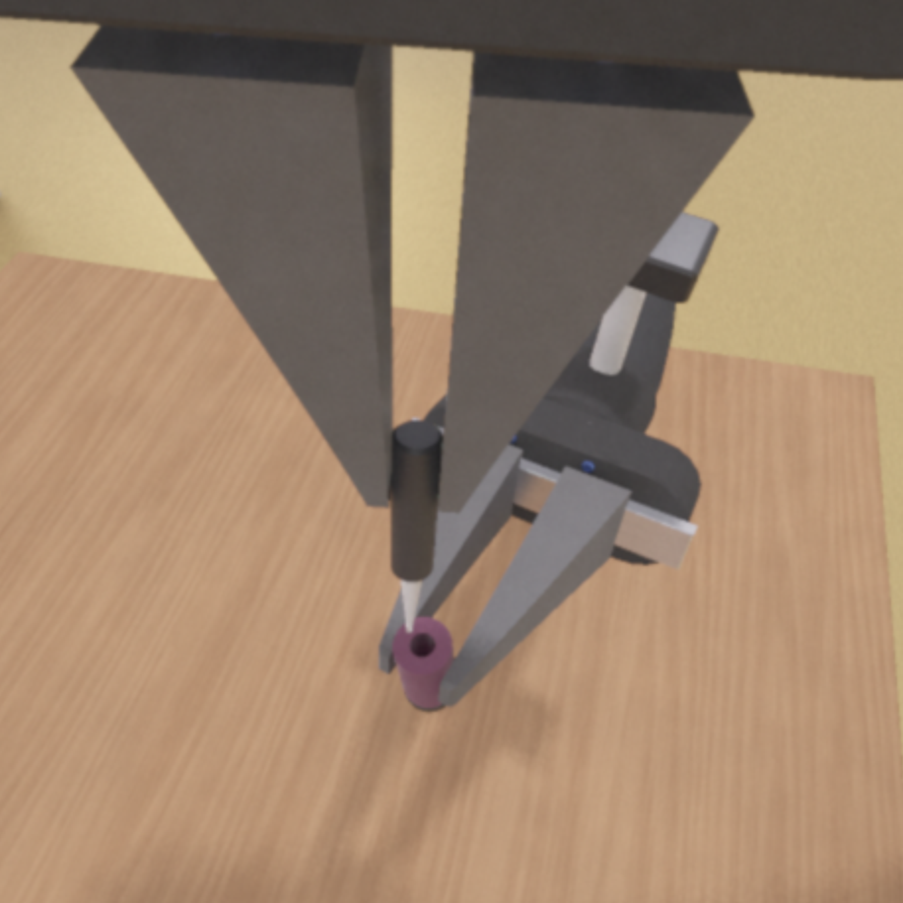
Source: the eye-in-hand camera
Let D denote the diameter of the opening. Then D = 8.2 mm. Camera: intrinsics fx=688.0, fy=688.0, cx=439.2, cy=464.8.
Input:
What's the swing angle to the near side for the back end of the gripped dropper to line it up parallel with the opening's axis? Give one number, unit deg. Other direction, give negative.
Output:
7
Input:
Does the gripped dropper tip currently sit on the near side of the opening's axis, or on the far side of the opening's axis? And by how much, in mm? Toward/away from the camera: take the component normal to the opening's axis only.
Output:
near side, 1.1 mm
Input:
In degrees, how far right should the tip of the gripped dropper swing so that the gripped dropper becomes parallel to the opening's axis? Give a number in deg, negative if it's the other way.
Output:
8
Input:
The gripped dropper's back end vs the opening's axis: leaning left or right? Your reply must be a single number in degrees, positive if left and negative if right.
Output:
-8
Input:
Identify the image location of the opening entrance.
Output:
(422, 644)
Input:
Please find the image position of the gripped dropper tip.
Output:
(409, 630)
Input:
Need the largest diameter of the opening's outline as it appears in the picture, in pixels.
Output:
26 px
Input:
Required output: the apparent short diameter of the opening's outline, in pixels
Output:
25 px
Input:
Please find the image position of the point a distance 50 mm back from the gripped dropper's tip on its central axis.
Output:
(414, 517)
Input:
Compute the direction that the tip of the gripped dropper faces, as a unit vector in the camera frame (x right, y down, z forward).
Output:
[-0.05, 0.71, 0.70]
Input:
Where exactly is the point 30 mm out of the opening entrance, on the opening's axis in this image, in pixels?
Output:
(414, 602)
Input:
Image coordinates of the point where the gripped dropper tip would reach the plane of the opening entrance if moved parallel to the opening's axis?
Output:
(413, 650)
